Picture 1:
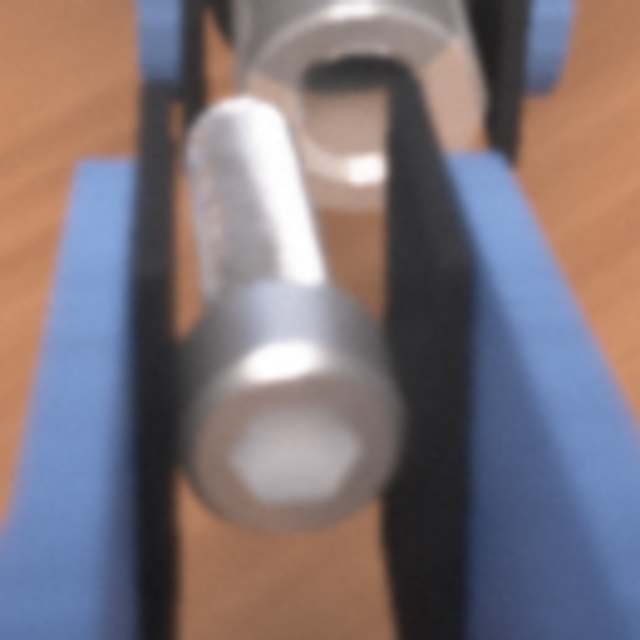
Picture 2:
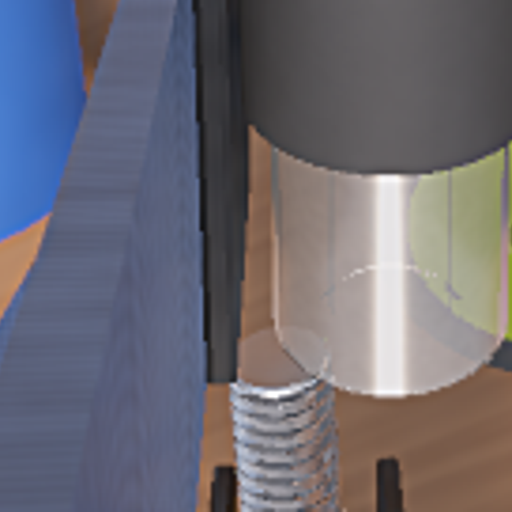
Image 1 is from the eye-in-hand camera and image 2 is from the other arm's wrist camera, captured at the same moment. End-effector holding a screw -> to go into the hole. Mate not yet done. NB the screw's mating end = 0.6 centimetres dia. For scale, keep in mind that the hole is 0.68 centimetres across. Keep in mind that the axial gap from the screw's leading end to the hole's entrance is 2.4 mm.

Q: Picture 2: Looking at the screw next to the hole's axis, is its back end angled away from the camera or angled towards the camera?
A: Towards
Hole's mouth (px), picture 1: x=361, y=115
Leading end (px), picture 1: x=242, y=147
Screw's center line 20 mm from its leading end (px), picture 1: x=286, y=400
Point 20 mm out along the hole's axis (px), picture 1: x=400, y=379
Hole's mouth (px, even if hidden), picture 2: x=390, y=316
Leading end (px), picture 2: x=278, y=356
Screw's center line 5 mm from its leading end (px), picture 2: x=285, y=437
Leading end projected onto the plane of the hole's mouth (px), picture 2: x=278, y=317
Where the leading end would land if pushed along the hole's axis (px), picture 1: x=241, y=120
